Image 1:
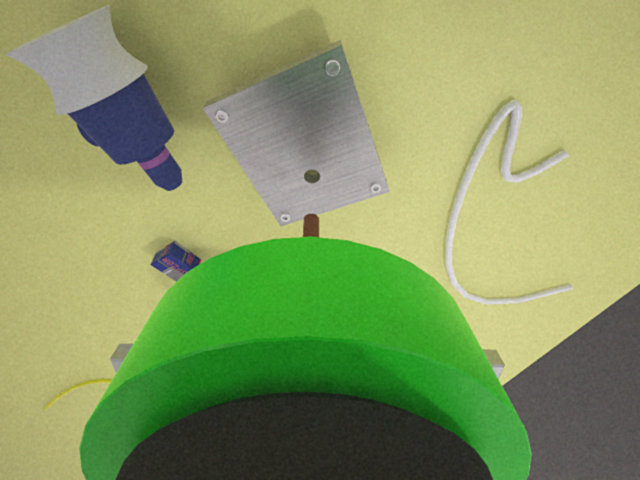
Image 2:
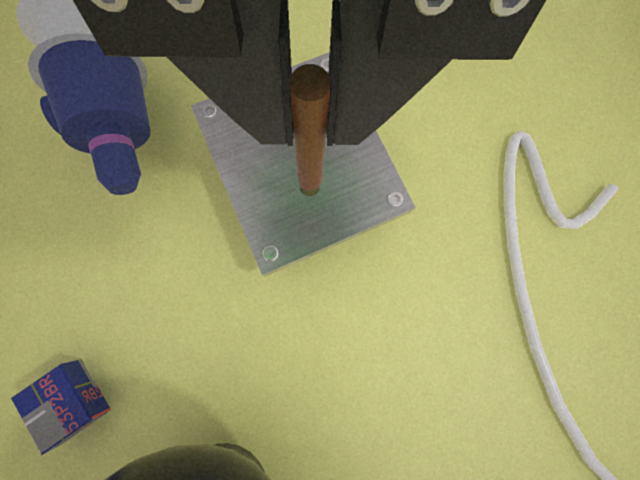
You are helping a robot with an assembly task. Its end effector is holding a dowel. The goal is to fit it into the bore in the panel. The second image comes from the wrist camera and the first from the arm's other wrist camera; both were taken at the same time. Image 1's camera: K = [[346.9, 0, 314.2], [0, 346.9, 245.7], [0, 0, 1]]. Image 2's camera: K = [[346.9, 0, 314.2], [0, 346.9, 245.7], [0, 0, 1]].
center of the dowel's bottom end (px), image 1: [311, 219]
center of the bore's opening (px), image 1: [312, 176]
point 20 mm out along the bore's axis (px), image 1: [311, 203]
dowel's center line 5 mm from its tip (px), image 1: [311, 227]
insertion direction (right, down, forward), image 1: [0.01, -0.71, 0.70]
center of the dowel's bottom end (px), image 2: [309, 179]
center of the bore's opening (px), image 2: [309, 186]
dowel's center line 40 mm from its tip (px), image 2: [310, 93]
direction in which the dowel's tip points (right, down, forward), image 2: [-0.01, 0.18, 0.98]
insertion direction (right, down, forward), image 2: [-0.01, 0.18, 0.98]
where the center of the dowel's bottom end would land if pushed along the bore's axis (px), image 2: [309, 203]
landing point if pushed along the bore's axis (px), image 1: [312, 187]

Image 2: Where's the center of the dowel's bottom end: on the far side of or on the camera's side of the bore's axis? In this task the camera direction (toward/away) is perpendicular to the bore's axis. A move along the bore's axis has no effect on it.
camera's side

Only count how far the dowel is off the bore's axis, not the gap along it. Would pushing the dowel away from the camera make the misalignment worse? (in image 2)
No

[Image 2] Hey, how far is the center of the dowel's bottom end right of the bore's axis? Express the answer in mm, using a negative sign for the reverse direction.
0

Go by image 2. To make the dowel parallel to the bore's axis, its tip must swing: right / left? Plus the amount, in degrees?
0 deg

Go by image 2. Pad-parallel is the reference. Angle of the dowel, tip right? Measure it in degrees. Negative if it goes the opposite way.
0
